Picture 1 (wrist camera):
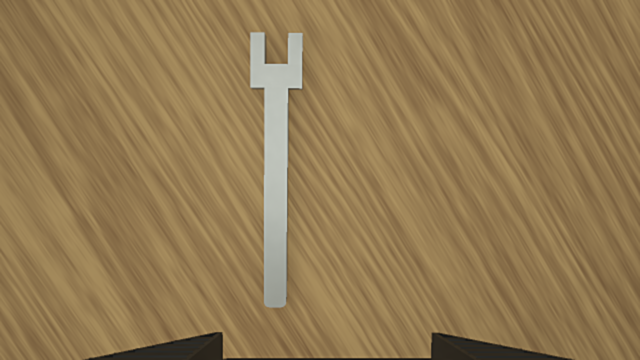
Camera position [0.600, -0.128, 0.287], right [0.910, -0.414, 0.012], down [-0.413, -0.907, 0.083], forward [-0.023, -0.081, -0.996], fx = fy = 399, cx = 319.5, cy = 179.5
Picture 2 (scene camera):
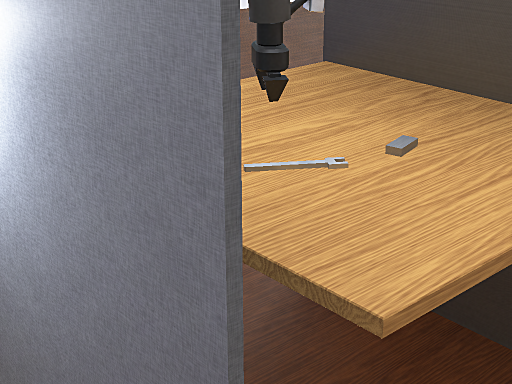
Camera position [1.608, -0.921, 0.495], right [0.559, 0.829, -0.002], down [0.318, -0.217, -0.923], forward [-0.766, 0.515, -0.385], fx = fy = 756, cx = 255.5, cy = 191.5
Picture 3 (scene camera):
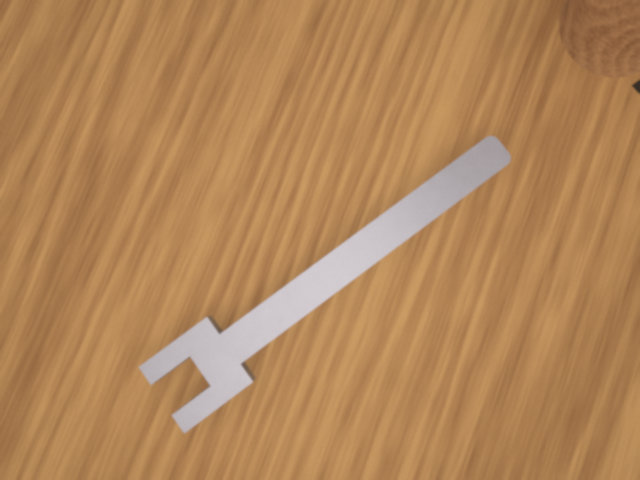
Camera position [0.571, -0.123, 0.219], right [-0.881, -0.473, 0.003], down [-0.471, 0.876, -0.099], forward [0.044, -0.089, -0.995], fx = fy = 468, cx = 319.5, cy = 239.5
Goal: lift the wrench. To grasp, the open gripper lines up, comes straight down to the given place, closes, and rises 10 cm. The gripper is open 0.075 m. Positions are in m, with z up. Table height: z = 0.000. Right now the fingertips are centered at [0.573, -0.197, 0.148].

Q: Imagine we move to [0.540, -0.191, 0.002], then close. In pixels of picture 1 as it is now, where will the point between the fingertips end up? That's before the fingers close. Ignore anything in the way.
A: [275, 260]

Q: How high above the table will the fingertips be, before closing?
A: 0.002 m

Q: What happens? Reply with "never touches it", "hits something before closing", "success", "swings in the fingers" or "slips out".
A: success

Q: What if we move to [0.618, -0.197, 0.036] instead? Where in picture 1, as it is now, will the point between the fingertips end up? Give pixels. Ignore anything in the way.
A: [385, 233]

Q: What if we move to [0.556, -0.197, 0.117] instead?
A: [287, 331]

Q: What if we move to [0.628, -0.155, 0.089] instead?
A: [389, 172]
